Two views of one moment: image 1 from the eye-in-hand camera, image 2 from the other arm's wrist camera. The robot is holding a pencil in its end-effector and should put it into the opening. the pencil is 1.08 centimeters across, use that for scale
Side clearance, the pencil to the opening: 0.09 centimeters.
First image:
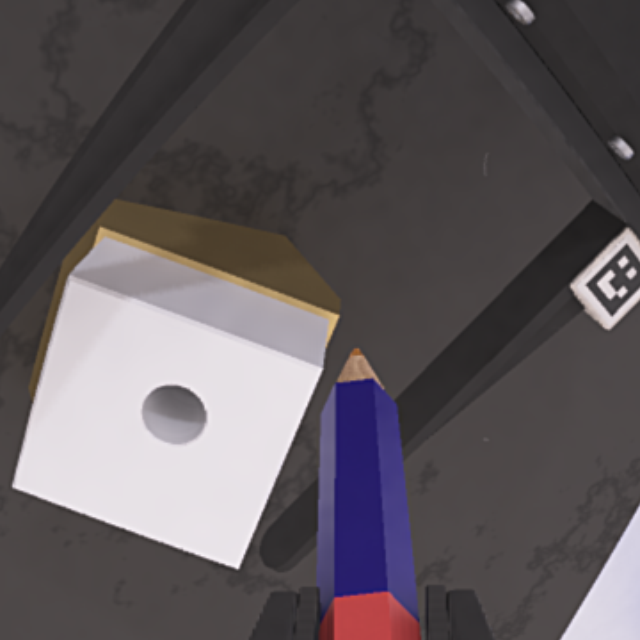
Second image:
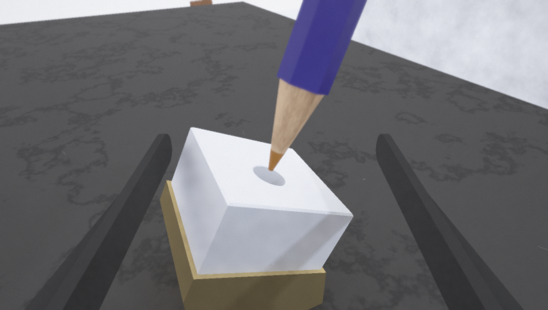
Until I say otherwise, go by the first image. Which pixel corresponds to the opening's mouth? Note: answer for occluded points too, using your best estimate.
(173, 415)
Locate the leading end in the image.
(356, 351)
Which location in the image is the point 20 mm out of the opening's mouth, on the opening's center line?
(152, 466)
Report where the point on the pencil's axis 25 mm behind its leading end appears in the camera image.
(359, 430)
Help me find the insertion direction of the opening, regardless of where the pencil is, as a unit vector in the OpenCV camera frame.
[0.04, -0.48, 0.88]
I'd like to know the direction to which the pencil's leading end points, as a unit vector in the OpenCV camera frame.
[0.00, -0.53, 0.85]
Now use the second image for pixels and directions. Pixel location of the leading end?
(270, 169)
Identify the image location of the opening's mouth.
(269, 174)
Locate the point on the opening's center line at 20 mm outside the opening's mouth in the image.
(293, 125)
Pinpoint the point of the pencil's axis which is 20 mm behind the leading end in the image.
(304, 81)
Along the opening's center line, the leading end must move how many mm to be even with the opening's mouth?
19.1 mm
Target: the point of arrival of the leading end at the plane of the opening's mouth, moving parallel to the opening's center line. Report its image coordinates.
(238, 237)
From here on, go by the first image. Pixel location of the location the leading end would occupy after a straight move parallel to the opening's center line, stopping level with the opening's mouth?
(358, 311)
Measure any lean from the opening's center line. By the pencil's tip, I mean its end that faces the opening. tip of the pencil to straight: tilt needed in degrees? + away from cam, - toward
+3°
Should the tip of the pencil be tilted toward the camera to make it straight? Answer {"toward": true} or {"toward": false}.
{"toward": false}
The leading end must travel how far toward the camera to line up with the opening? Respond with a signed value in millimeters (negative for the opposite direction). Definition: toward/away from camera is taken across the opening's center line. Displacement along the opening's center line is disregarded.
-29.9
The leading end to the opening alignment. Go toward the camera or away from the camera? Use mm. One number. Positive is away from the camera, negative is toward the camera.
29.9
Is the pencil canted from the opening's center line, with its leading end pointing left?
yes
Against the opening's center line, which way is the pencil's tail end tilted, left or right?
right
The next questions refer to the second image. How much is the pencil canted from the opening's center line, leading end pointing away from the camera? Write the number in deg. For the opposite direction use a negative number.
0
